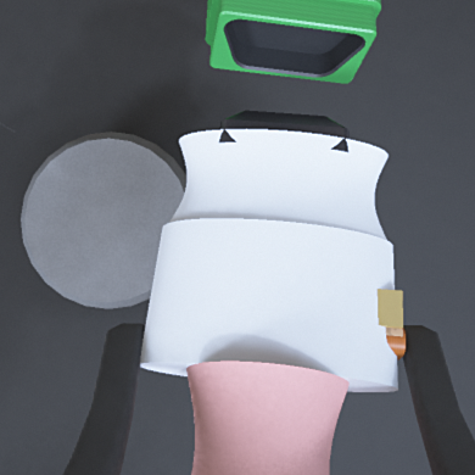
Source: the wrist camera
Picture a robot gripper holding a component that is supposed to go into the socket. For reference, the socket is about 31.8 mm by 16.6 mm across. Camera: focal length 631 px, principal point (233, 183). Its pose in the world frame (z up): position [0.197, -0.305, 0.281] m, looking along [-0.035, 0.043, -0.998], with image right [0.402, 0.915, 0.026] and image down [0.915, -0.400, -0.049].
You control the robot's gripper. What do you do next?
Swing the component's back end 3 degrees right, pivoting on its tip. Turn it 10 degrees clockwise, as seen from its back end. Move the component 1.4 mm right and 4.9 mm toward the camera. Then guide it straight in.

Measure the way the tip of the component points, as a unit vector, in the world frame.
[-0.79, 0.46, -0.41]

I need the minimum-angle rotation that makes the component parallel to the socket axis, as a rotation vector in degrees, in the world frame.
[-1, 1, 3]

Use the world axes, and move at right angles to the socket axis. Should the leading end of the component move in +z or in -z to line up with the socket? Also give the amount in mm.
+z, 4.6 mm

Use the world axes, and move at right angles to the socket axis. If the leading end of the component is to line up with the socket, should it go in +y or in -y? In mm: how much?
+y, 1.6 mm
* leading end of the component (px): (284, 123)
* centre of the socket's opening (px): (289, 51)
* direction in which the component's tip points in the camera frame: [0.09, -0.89, 0.45]
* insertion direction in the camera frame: [0.03, -0.89, 0.45]
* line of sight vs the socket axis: 52 degrees

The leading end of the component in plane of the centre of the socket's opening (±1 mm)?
no
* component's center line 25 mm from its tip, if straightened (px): (284, 224)
